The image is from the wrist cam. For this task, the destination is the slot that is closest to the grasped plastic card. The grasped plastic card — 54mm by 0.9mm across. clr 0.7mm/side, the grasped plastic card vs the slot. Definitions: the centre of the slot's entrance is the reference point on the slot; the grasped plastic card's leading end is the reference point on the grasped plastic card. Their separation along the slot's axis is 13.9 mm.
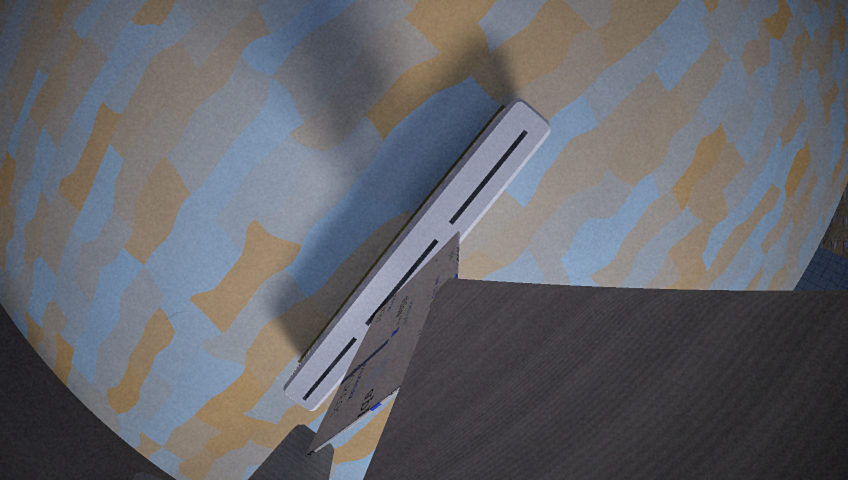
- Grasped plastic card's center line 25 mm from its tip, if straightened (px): (411, 294)
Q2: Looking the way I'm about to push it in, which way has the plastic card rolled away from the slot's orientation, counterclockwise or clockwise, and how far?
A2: Clockwise, 3.9°.
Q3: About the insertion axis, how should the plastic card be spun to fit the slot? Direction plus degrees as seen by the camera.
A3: CCW 3.9°
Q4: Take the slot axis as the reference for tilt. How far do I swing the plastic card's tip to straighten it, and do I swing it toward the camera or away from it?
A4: 6.0°, away from the camera
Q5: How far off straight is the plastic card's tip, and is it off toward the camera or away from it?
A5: 6.0°, toward the camera
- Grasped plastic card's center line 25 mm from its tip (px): (406, 299)
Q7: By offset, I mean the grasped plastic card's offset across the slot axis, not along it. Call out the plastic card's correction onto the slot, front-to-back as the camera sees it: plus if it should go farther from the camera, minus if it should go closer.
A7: +10.6 mm
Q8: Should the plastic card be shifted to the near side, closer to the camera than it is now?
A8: No
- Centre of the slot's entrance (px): (400, 284)
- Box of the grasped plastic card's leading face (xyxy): [378, 233, 457, 312]
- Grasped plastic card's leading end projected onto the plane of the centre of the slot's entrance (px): (417, 267)
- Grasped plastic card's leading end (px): (415, 275)
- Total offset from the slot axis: 12.0 mm
